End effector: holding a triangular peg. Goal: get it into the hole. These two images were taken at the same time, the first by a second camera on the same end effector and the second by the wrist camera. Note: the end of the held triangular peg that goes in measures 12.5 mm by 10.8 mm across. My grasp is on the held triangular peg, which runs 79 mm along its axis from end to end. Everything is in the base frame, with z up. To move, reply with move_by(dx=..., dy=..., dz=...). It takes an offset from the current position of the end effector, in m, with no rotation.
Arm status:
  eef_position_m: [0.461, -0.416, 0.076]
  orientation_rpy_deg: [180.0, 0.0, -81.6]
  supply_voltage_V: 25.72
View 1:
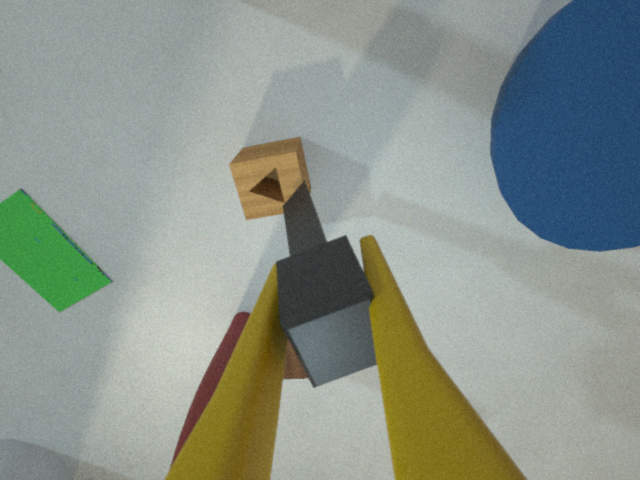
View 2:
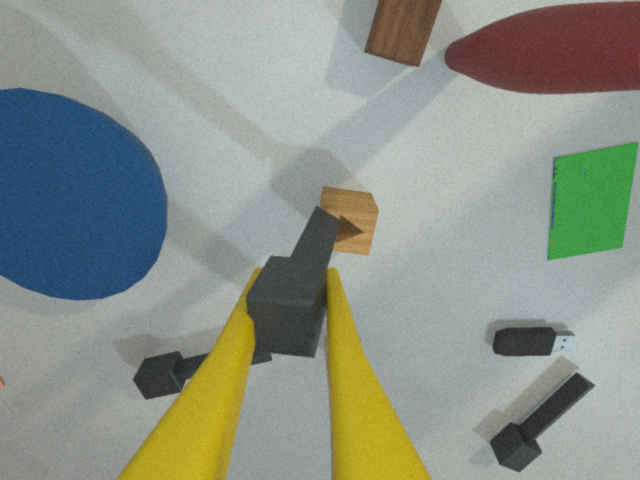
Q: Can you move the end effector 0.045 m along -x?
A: move_by(dx=-0.045, dy=0.000, dz=0.000)
